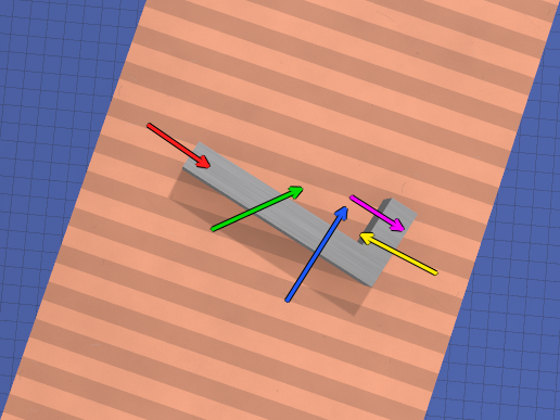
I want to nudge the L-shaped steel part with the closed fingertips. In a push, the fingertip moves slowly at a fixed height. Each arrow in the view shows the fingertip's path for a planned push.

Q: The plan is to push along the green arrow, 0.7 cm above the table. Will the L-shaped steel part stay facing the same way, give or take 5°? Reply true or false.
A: false
